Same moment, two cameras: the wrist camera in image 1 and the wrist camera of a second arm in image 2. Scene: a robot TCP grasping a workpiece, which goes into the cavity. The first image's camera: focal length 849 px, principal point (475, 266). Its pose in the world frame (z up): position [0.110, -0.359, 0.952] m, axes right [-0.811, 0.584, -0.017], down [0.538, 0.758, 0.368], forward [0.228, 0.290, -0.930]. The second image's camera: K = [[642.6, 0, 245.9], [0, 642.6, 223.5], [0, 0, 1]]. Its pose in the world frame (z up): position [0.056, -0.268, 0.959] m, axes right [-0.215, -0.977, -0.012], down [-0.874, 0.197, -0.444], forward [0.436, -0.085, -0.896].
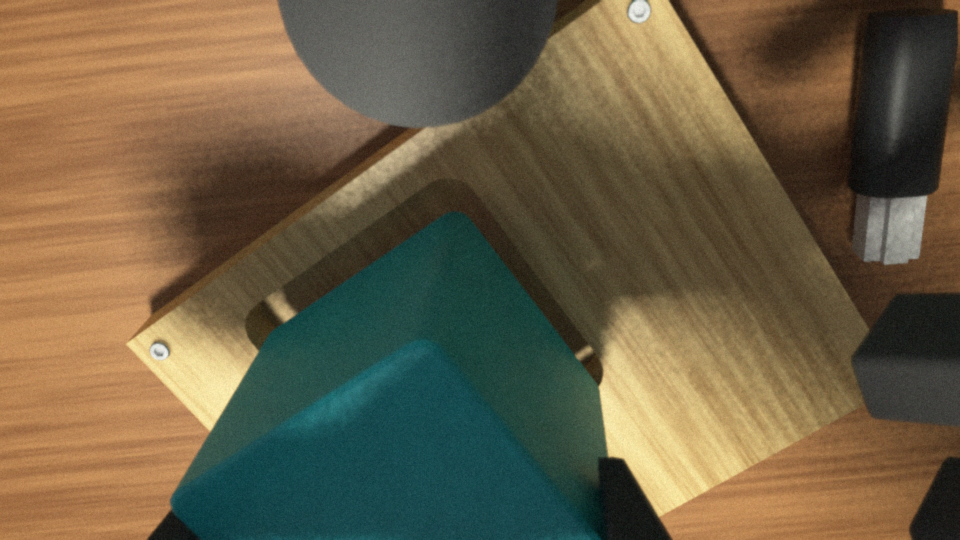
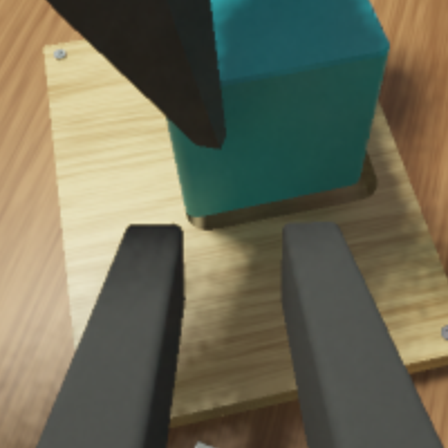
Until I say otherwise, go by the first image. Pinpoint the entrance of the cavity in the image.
(425, 351)
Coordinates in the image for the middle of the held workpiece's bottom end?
(433, 366)
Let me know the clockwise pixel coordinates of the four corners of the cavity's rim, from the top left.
(232, 321), (455, 165), (615, 380), (400, 508)
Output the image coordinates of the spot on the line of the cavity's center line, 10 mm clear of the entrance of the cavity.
(422, 373)
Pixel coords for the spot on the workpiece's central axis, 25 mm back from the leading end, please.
(419, 432)
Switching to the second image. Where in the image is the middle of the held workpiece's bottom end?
(255, 132)
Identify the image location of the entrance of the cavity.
(265, 134)
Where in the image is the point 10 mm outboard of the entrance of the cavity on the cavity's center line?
(265, 115)
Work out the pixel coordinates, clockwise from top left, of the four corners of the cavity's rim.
(158, 78), (329, 47), (383, 195), (190, 234)
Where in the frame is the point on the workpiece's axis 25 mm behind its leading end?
(254, 78)
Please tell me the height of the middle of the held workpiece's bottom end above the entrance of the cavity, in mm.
2
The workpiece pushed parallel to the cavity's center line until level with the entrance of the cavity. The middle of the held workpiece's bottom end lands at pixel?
(255, 136)
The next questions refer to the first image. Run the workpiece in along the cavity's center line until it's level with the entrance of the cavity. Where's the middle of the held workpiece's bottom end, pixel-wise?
(434, 361)
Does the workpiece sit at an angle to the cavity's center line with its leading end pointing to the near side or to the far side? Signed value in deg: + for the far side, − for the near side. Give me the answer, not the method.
-2
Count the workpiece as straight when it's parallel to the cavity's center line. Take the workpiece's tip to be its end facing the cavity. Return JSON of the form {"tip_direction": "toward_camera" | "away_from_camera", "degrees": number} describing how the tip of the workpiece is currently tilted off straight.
{"tip_direction": "toward_camera", "degrees": 2}
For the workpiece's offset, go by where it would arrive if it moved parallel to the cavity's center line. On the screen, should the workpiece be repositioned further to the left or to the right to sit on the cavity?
It should be repositioned further to the left.
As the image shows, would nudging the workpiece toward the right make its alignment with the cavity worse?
Yes
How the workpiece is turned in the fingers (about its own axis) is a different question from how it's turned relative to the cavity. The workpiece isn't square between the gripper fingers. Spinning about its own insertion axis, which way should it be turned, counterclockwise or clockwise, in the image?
clockwise
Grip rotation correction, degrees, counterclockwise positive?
-31°
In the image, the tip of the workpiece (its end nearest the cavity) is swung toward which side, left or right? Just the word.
right
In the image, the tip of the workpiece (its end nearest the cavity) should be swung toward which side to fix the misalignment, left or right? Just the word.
left
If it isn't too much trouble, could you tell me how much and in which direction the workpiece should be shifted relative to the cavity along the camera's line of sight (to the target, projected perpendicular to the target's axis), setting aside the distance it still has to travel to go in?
2 mm toward the camera
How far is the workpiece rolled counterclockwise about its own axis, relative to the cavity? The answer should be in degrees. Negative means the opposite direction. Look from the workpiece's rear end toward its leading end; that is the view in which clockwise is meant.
0
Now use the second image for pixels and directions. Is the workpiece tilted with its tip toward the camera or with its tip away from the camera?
It's tilted 3° with its tip toward the camera.
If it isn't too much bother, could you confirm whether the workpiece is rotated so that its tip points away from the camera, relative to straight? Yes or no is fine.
No
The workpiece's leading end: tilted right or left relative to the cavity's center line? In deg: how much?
1 degree right
